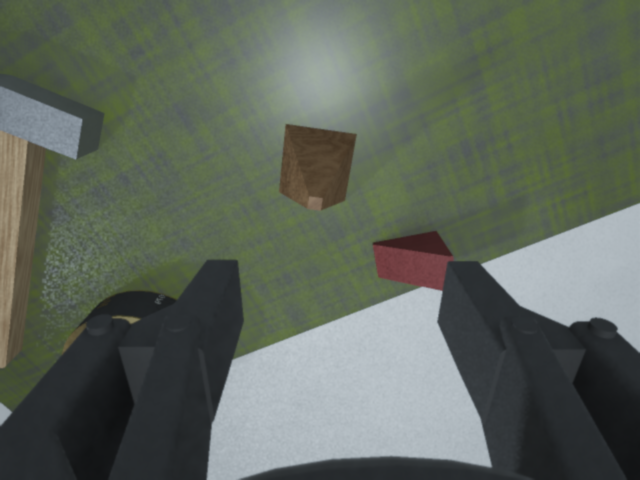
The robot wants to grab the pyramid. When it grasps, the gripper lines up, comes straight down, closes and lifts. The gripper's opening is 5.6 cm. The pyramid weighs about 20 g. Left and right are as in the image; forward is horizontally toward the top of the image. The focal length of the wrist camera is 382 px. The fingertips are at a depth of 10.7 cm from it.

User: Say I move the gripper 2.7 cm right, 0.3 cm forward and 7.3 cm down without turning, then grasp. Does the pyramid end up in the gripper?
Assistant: No.
